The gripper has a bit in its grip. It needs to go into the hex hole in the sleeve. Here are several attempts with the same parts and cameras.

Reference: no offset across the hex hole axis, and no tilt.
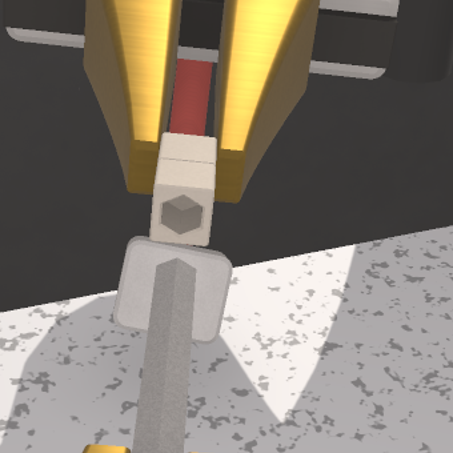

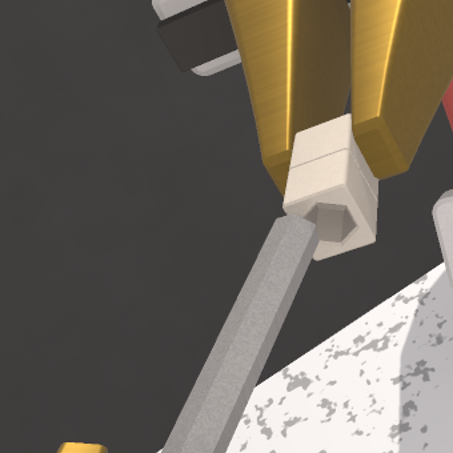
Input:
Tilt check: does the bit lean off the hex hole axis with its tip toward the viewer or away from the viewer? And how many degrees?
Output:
Toward, 12°
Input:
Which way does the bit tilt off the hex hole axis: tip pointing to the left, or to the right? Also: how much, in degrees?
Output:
Right, 13°
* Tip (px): x=298, y=228

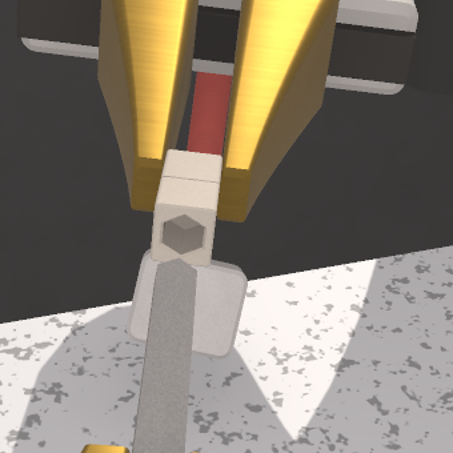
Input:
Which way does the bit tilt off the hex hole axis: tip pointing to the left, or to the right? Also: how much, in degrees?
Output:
Left, 2°
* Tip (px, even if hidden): x=175, y=275

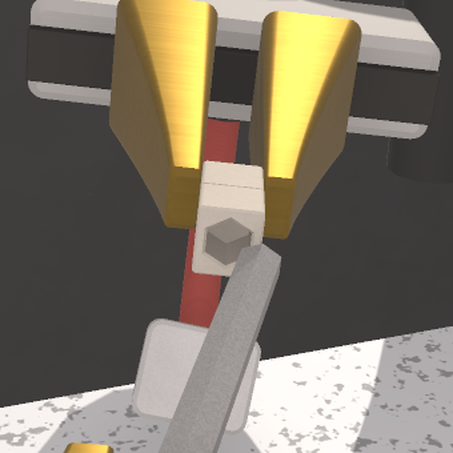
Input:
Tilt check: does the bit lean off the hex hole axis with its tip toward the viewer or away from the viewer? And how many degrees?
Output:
Toward, 13°
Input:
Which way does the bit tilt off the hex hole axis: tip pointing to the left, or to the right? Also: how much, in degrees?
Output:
Right, 14°
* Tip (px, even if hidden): x=261, y=259

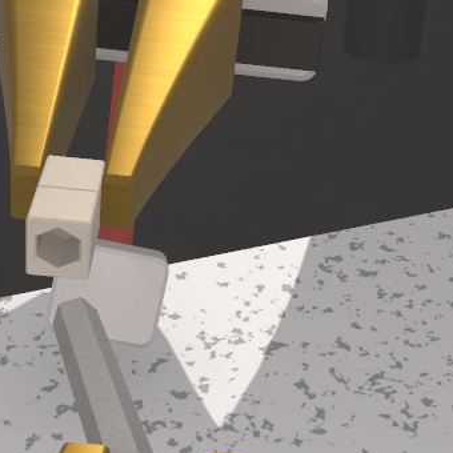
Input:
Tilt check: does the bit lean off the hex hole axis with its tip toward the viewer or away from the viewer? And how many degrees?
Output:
Away, 16°
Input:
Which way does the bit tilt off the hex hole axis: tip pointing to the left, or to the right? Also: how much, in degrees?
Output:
Left, 14°
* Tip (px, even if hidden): x=74, y=316

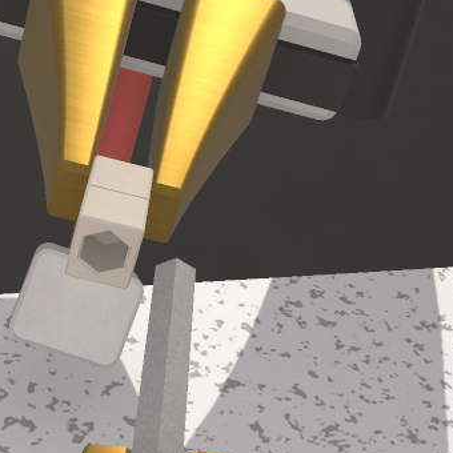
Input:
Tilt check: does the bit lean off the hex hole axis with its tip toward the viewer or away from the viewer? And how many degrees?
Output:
0°
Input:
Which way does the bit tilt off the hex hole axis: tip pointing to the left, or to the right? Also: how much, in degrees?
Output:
0°
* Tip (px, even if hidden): x=174, y=275

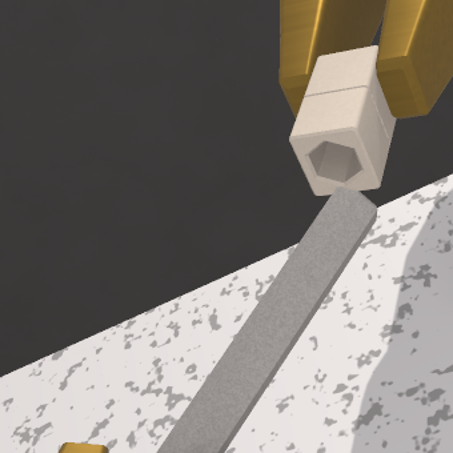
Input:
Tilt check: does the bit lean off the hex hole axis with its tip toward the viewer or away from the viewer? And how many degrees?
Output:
Toward, 23°
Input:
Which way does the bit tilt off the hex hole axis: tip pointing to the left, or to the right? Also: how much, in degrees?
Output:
Right, 17°
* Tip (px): x=358, y=201

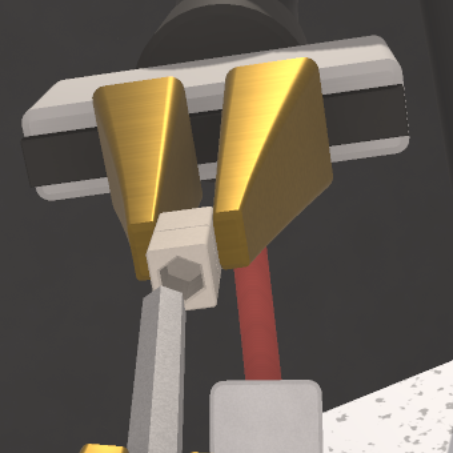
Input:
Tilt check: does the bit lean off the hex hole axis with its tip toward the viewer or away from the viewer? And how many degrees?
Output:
Toward, 4°
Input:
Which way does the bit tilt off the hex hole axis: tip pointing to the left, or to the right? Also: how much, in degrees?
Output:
Left, 5°
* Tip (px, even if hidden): x=164, y=304
